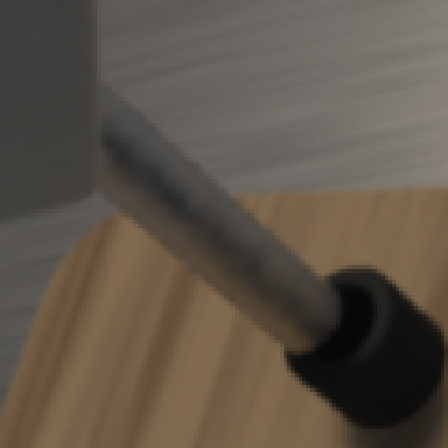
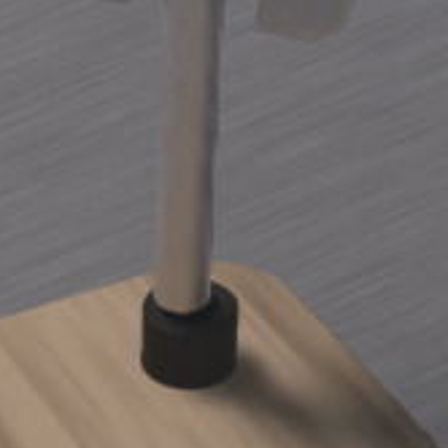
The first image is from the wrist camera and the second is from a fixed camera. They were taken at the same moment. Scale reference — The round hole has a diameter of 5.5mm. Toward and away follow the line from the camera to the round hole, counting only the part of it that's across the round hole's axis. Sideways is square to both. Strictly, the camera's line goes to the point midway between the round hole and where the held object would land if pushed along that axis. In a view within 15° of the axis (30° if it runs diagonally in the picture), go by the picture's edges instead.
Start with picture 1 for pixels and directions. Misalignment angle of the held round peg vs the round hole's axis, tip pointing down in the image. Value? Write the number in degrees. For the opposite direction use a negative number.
0
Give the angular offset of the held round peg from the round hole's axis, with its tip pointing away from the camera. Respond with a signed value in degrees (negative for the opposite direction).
0
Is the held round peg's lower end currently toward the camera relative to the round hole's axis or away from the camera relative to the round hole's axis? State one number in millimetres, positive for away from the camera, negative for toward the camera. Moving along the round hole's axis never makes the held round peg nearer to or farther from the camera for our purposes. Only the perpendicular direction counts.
1
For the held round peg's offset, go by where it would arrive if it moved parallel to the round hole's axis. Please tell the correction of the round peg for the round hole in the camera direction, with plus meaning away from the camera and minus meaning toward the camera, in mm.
-1 mm
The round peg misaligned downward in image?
Yes
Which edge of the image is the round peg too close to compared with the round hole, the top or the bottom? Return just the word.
bottom
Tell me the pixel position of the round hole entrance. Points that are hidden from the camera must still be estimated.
x=336, y=323
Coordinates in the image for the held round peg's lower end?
x=308, y=317
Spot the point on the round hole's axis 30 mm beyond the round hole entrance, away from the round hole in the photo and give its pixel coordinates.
x=48, y=68
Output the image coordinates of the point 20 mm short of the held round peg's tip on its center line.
x=122, y=156
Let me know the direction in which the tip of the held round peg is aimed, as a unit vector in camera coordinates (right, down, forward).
[0.49, 0.42, 0.77]
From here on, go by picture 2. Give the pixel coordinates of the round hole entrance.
x=190, y=303
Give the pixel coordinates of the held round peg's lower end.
x=182, y=295
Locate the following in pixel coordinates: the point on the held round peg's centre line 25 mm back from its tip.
x=191, y=62
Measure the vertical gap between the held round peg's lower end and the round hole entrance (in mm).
2 mm
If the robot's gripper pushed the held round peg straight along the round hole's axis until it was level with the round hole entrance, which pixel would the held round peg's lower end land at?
x=181, y=308
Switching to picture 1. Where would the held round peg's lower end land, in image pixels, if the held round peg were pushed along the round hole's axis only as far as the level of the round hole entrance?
x=320, y=328
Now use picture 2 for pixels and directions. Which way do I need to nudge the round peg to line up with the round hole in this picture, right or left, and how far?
Right, 1 mm
